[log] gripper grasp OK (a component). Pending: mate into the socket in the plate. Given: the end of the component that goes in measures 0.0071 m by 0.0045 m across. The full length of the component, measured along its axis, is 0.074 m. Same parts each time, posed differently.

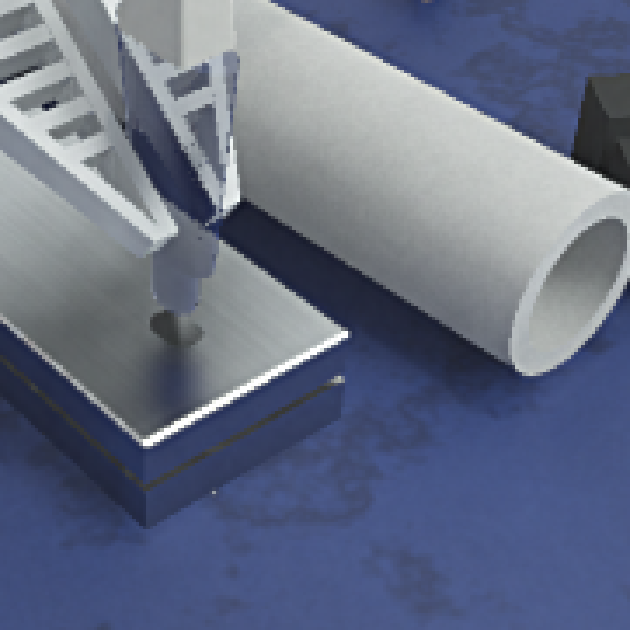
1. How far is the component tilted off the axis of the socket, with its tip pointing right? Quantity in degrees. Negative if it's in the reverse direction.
0

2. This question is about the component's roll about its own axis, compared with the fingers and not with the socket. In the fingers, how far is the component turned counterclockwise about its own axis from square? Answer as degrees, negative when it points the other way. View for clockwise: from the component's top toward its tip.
0

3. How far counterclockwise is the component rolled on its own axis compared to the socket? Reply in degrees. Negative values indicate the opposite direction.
0

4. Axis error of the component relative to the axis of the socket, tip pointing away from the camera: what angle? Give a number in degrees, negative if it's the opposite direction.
0

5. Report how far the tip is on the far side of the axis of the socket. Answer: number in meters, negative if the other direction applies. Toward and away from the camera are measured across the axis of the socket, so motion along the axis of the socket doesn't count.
0.0000
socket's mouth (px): [175, 328]

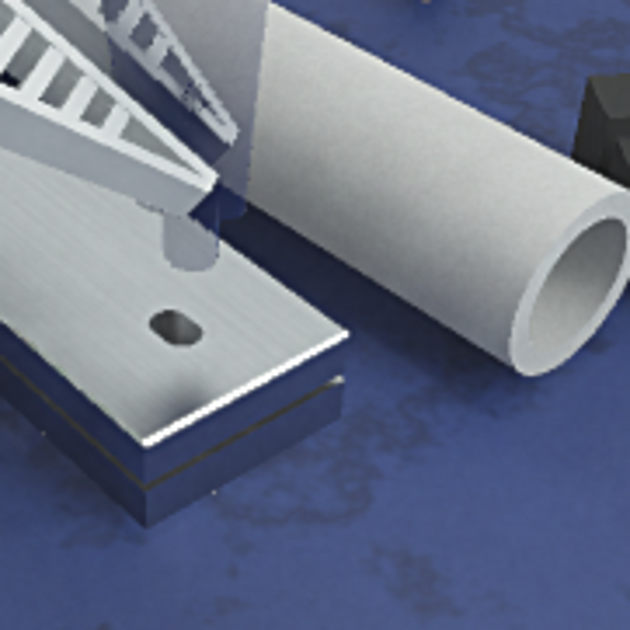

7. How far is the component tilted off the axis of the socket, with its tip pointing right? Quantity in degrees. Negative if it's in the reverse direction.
2

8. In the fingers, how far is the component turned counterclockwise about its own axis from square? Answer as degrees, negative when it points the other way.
0

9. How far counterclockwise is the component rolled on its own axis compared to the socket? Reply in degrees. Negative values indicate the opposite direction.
35

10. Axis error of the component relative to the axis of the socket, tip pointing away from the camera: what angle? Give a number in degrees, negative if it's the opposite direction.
-3

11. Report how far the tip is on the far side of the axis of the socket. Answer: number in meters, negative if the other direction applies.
-0.0005
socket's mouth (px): [175, 328]

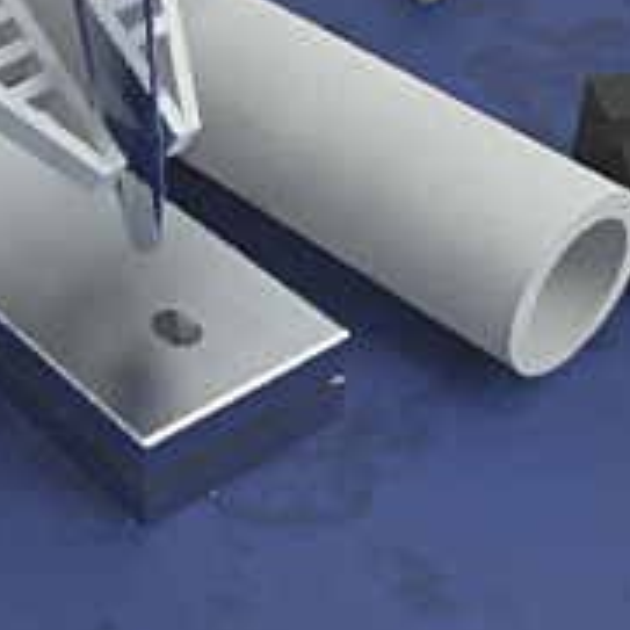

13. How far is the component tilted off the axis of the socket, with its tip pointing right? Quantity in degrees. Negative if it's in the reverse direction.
6

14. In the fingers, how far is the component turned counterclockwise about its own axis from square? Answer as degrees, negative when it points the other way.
-18

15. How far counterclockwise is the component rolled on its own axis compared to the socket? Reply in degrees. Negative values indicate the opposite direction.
-18

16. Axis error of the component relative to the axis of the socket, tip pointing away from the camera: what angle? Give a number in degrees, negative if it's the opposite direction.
-1

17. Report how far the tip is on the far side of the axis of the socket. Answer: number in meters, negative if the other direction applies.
0.0050
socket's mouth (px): [175, 328]
